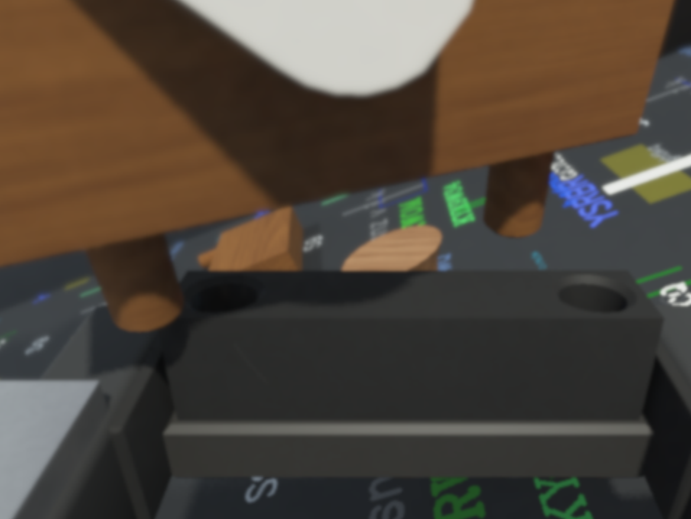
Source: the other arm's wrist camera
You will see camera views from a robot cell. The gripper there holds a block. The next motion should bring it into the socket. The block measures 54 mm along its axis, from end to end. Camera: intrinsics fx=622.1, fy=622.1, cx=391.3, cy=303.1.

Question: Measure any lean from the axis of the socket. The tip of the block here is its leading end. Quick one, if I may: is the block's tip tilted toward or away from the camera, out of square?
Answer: Away
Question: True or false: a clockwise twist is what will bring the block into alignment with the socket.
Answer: True
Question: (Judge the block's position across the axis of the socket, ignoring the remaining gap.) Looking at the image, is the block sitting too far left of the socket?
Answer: Yes
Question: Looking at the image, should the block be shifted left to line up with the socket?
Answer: No
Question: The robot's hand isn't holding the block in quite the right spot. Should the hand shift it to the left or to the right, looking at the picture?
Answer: It should shift it to the right.
